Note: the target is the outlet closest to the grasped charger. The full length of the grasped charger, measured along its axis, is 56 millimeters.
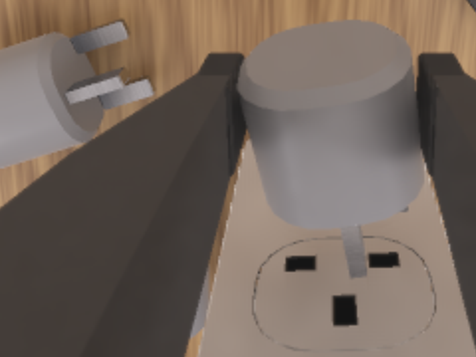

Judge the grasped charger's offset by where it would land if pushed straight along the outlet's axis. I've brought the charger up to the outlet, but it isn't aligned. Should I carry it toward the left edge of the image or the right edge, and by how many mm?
The left edge, 4 mm

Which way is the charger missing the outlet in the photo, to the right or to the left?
It's missing it to the right.

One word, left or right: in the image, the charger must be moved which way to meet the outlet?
left

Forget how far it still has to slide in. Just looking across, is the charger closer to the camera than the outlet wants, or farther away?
farther away

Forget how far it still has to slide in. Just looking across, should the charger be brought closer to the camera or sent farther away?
closer

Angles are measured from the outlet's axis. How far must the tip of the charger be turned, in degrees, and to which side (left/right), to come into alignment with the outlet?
6.8 degrees, left

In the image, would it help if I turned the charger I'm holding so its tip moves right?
No

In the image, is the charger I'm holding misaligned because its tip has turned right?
Yes

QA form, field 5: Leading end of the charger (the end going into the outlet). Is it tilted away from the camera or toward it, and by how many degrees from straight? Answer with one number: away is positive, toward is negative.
8.7°

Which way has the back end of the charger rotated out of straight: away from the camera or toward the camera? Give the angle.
Toward the camera, 8.7°
